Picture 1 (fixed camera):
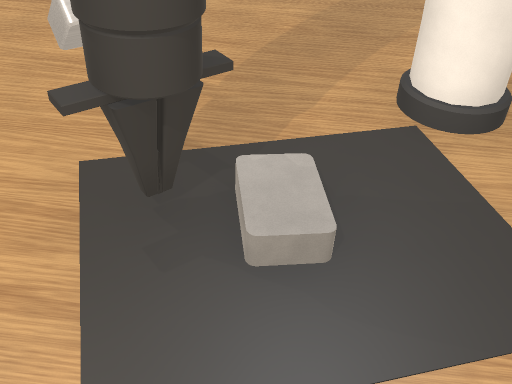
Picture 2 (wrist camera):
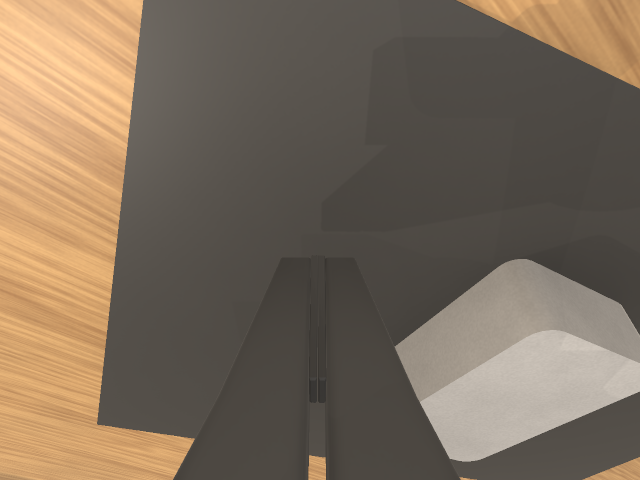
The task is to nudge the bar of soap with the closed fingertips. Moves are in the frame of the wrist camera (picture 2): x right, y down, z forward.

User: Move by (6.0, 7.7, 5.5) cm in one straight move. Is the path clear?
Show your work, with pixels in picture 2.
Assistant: Path of the gripper's tip: (318, 268) to (484, 471)
Height above the table: 1.2 cm to 2.7 cm
After 4.5 cm, a finger hits the bar of soap at (433, 393).
Answer: No

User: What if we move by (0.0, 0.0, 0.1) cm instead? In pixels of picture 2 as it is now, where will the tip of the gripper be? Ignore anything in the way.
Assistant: (318, 268)
